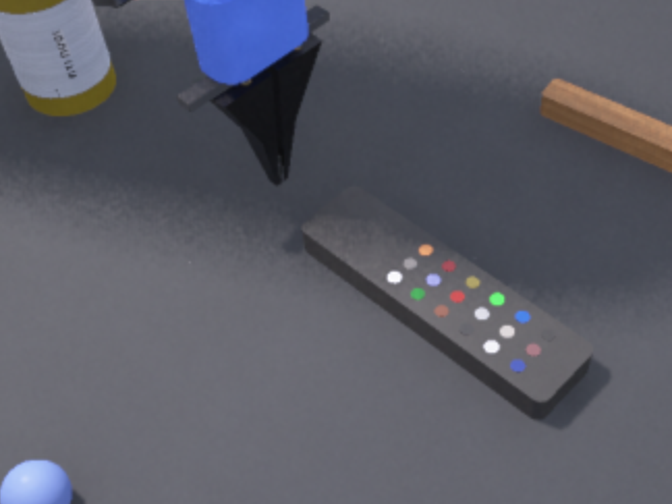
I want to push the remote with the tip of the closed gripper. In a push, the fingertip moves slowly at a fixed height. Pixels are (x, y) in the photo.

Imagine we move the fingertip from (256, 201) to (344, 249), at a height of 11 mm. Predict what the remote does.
It slides along with almost no turn.
